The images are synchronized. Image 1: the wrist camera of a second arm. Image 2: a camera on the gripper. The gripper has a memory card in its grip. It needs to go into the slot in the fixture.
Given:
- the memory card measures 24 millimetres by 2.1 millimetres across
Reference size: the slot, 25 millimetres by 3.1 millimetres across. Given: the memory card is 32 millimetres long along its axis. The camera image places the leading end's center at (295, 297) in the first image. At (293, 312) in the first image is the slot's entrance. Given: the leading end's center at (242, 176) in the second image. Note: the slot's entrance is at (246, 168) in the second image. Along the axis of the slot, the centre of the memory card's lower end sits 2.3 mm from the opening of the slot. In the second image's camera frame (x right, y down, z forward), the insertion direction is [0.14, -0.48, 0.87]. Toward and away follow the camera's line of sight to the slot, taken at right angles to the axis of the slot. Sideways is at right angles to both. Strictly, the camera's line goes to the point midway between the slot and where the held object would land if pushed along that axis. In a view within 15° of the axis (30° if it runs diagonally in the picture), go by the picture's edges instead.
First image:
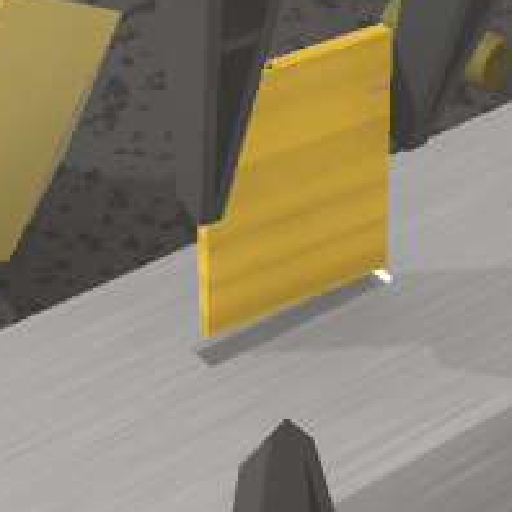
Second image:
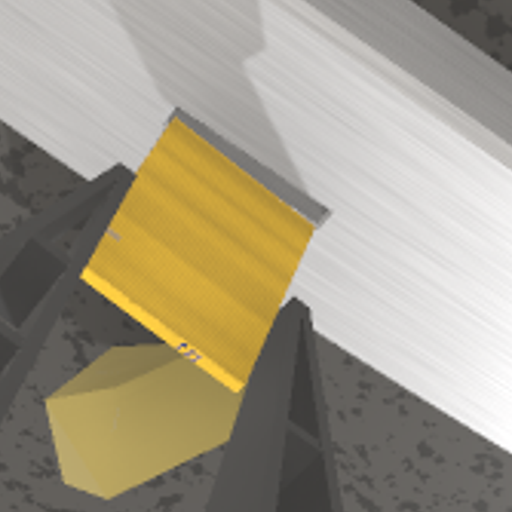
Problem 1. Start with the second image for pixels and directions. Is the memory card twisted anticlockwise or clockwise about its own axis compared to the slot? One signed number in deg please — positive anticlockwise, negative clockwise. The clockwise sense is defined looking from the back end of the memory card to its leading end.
-4
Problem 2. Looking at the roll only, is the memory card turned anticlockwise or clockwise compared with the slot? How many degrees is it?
clockwise, 4°
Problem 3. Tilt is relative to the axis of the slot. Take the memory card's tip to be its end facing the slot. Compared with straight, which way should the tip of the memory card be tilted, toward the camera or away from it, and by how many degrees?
Away from the camera, 2°
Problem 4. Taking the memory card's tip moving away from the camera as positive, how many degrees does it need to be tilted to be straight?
2°
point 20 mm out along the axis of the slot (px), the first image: (296, 170)
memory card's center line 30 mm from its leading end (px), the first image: (295, 72)
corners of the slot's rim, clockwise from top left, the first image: (196, 348), (370, 265), (386, 278), (212, 362)
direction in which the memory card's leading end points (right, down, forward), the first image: [-0.01, 0.89, 0.45]
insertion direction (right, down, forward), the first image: [-0.02, 0.88, 0.48]
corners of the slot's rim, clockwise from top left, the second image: (175, 108), (327, 212), (316, 226), (164, 123)
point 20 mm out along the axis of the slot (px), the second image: (201, 253)
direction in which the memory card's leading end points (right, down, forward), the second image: [0.18, -0.50, 0.85]
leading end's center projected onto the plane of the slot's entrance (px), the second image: (246, 167)
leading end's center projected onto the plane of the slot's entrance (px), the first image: (294, 313)
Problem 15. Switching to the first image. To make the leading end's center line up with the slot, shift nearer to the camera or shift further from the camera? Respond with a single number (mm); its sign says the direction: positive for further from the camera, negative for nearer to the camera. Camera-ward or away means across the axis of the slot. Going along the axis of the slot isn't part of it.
0
